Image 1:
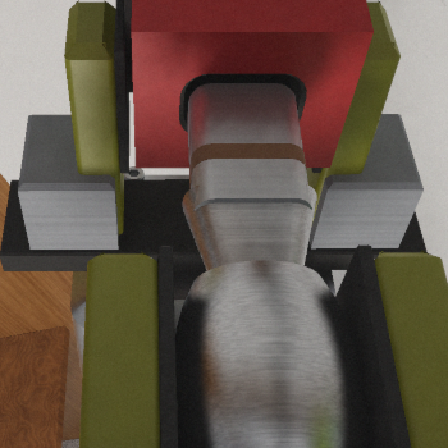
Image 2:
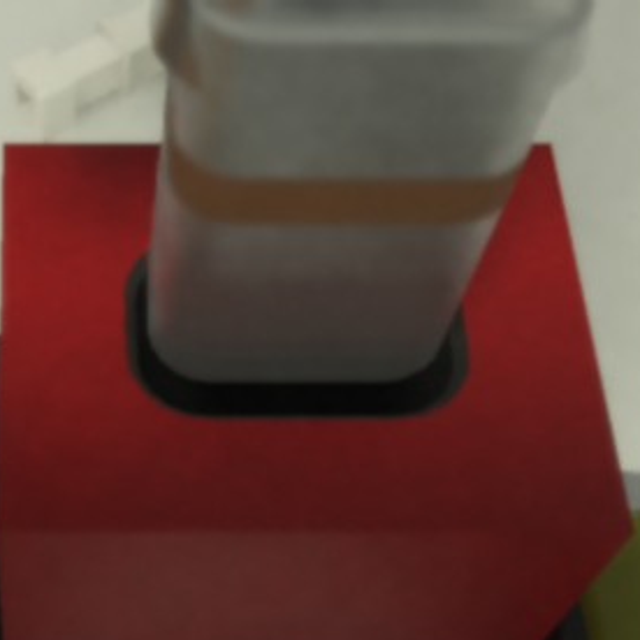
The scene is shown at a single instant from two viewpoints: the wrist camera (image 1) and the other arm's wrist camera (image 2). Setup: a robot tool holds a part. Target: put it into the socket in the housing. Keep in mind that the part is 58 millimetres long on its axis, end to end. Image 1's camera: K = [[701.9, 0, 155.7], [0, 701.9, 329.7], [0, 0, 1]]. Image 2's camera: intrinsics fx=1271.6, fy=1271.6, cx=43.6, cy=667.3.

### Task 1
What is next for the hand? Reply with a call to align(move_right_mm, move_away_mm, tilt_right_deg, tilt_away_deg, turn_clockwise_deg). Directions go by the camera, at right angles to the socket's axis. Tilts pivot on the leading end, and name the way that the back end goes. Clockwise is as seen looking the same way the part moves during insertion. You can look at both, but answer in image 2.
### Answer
align(0.4, -0.2, 0, 0, 0)
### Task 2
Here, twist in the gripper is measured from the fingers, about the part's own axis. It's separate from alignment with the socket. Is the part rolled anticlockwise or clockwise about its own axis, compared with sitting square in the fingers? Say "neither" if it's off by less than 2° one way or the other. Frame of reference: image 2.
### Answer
neither
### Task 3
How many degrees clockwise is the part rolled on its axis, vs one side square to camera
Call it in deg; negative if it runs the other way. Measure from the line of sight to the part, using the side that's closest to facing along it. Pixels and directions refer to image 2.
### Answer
-16
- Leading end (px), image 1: [240, 107]
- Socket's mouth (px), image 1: [241, 107]
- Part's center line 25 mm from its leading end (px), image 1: [253, 249]
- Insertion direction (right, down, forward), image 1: [-0.01, -0.87, 0.49]
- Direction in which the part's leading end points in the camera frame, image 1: [-0.01, -0.87, 0.49]
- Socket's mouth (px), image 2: [294, 323]
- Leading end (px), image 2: [289, 313]
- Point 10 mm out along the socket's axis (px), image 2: [334, 180]
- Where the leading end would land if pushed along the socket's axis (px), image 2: [288, 317]
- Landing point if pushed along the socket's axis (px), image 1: [239, 105]
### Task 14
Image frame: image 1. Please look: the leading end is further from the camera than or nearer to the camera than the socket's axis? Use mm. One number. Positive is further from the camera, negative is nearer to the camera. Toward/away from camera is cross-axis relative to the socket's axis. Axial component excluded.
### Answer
-0.4
